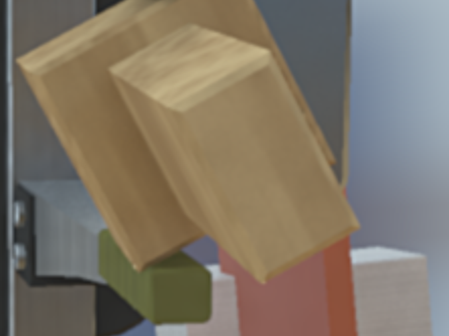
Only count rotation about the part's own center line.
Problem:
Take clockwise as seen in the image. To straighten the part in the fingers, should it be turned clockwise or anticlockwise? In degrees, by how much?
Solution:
28° clockwise
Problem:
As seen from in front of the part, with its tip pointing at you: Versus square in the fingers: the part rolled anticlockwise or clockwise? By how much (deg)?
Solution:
28° anticlockwise
